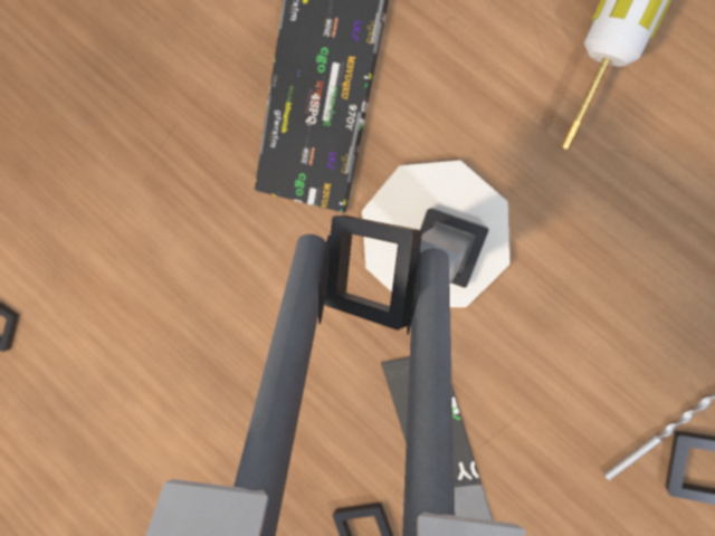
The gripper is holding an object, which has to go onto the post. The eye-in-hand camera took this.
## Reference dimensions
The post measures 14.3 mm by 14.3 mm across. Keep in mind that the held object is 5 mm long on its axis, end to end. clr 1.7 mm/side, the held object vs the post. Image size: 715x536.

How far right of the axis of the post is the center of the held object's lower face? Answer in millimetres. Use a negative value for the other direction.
-11
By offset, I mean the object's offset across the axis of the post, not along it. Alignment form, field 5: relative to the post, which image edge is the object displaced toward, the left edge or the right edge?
Left edge
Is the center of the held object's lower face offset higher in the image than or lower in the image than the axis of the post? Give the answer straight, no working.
higher
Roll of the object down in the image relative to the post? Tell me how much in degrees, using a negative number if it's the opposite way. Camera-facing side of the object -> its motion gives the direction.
-11
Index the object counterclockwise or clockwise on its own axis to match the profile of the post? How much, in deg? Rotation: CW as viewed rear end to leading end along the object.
11 degrees clockwise
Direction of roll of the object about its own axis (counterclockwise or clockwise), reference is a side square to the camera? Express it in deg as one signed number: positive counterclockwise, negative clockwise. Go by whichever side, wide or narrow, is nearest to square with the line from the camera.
-22
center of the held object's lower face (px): (375, 269)
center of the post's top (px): (430, 266)
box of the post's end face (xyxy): [402, 238, 459, 295]
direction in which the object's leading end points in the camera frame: [0.60, -0.11, 0.79]
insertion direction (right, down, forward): [0.30, -0.17, 0.94]
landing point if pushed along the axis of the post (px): (397, 254)
